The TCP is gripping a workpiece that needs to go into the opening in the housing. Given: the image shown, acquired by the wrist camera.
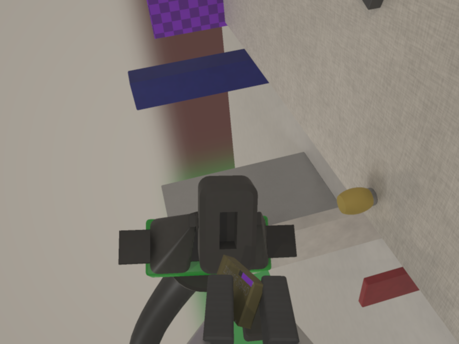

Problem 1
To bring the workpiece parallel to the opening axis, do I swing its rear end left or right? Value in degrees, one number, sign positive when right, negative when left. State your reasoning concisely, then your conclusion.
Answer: Tip at (222, 273)
30 mm back along its center line: (250, 303)
If it were straight, that would be at (232, 321)
The difference has a component of 21.3 px right
At about 3.22 px/mm, that's 21.3 / 3.22 = 6.6 mm
Its rear end leans asin(6.6 / 30) = 13° that way, so its tip points left
=> -13
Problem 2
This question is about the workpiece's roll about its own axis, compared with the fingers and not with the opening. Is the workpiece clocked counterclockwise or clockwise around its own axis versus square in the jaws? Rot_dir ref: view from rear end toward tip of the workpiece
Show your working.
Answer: Across its tip, its midline runs from (216, 289) to (227, 257)
Square in the fingers, that would run from (221, 289) to (222, 256)
So it's rolled about 19° clockwise
=> clockwise
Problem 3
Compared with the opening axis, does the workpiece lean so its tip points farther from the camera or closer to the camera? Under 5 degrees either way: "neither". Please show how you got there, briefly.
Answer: Tip at (222, 273)
30 mm back along its center line: (250, 303)
If it were straight, that would be at (232, 321)
The difference has a component of 10.2 px closer to the camera
At about 2.77 px/mm, that's 10.2 / 2.77 = 3.7 mm
Its rear end leans asin(3.7 / 30) = 7° that way, so its tip points farther from the camera
=> farther
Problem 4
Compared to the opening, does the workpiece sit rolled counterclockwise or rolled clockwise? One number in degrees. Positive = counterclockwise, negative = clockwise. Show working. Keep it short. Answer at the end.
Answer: Across its tip, its midline runs from (216, 289) to (227, 257)
Matched to the opening, that would run from (222, 289) to (221, 256)
So it's rolled about 22° clockwise
=> -22
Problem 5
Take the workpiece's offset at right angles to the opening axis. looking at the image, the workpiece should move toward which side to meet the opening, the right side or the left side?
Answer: the right side
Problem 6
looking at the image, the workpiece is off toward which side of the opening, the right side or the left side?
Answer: the left side
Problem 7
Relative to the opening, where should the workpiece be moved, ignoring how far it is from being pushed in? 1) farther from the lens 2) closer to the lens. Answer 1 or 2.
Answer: 2
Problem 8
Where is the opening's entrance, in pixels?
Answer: (228, 230)
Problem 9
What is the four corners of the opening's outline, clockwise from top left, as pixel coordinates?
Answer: (219, 212), (237, 211), (236, 248), (219, 249)
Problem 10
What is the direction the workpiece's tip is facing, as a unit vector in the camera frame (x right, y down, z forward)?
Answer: [-0.31, -0.08, 0.95]
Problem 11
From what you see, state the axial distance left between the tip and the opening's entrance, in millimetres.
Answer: 24.5
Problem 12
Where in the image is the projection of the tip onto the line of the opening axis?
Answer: (236, 256)
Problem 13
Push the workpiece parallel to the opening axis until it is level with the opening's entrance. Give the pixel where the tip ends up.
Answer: (215, 245)
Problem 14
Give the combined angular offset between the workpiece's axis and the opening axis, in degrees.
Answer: 15
